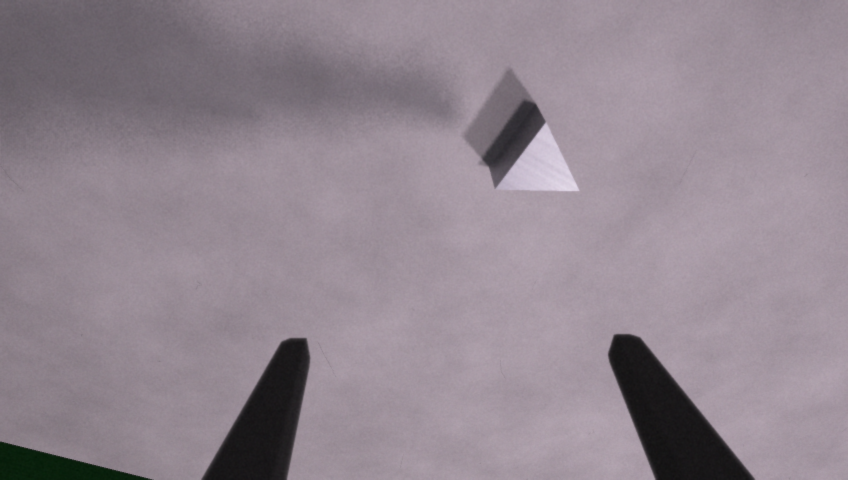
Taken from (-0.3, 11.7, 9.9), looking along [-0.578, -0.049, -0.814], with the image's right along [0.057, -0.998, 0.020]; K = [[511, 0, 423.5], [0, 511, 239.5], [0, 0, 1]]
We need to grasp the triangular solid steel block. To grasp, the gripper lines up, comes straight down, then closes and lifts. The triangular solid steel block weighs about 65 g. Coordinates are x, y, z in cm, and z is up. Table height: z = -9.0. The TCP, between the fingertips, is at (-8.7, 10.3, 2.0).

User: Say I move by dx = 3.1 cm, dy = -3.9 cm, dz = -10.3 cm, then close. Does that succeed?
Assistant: No.
